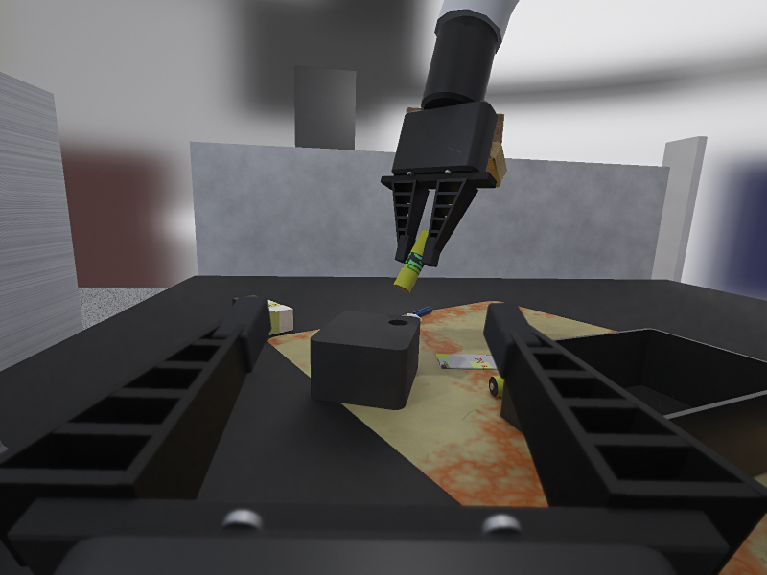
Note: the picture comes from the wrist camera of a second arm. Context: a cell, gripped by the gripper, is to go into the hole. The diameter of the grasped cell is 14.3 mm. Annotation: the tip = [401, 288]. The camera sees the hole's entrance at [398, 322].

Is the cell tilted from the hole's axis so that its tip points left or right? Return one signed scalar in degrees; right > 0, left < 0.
-25

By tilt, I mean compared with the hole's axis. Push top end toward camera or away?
toward

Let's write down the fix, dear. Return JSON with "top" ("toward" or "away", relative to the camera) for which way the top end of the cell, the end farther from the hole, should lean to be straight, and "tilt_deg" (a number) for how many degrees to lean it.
{"top": "toward", "tilt_deg": 24}

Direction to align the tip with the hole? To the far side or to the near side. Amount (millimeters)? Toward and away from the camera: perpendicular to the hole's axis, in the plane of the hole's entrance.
Can't tell exactly from this view: somewhere between 4 mm to the near side and 8 mm to the far side. I'd look again from closer, or from another side.
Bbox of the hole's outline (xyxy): [388, 319, 408, 325]
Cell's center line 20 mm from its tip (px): [413, 266]
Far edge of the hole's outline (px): [398, 319]
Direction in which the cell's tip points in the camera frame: [-0.46, 0.87, -0.18]
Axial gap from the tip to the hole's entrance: 28 mm
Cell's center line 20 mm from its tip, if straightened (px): [402, 263]
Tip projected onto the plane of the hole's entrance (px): [400, 323]
